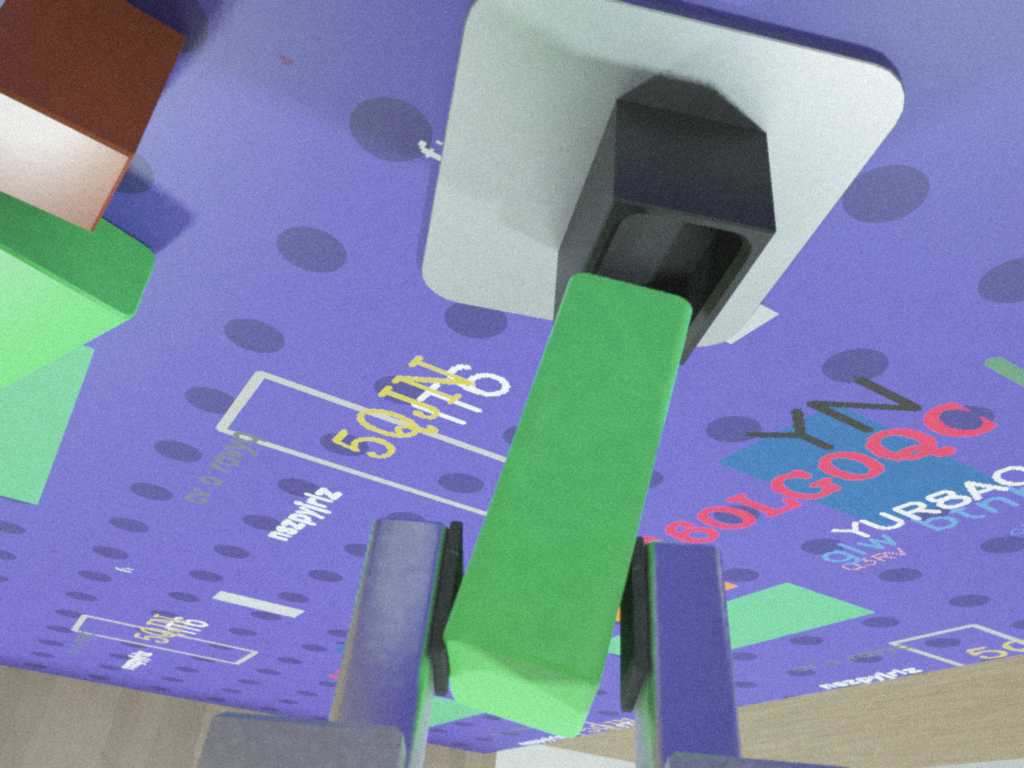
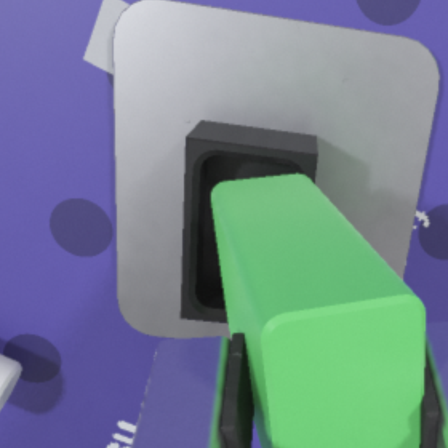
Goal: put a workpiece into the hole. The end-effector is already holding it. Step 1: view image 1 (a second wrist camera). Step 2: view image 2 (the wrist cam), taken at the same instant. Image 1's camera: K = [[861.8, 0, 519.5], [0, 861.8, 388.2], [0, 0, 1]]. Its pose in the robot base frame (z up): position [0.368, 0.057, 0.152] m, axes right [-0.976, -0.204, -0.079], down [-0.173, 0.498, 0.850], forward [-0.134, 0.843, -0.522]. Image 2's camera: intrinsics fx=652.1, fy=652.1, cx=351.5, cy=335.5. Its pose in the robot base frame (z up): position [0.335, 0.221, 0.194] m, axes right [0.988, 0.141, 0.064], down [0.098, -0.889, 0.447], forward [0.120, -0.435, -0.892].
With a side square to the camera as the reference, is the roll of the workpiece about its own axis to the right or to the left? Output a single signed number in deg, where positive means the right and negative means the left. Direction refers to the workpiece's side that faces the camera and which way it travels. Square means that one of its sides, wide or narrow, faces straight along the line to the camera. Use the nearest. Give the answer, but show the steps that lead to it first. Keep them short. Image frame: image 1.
Across its tip, its midline runs from [567, 332] to [671, 359]
Square to the camera, that would run from [568, 330] to [671, 360]
So it's rolled about 3° to the left
Answer: -3

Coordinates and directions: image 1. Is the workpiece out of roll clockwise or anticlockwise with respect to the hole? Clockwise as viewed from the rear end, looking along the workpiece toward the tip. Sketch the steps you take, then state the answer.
Across its tip, its midline runs from [567, 332] to [671, 359]
Matched to the hole, that would run from [569, 326] to [669, 364]
So it's rolled about 10° anticlockwise
Answer: anticlockwise

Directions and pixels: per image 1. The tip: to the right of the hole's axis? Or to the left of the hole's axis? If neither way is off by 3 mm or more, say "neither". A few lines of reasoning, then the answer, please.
Tip at [619, 345], hole at [652, 293]
Gap along the axis ≈ 12.0 mm
Pushed straight in, it lands at [620, 290]
Its miss has a component of 32.1 px to the left
Scale that way ≈ 5.64 px/mm
Offset = 32.1 / 5.64 = 5.7 mm
Answer: left

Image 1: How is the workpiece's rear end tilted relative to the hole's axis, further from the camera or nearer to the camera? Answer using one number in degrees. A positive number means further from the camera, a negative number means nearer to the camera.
-3

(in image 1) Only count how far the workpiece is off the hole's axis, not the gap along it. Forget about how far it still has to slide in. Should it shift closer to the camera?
No
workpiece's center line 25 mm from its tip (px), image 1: [582, 468]
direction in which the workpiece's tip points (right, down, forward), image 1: [0.29, -0.80, 0.53]
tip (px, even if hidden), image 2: [269, 259]
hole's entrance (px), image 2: [245, 241]
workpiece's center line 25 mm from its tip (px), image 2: [293, 309]
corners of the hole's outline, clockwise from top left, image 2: [199, 154], [302, 167], [285, 318], [193, 309]
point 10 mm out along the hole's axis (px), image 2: [241, 256]
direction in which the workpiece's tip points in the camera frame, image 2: [-0.28, -0.45, 0.85]
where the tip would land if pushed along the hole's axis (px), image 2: [271, 240]

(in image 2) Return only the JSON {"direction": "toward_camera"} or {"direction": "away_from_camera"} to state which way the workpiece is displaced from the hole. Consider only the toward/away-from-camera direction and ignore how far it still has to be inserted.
{"direction": "toward_camera"}
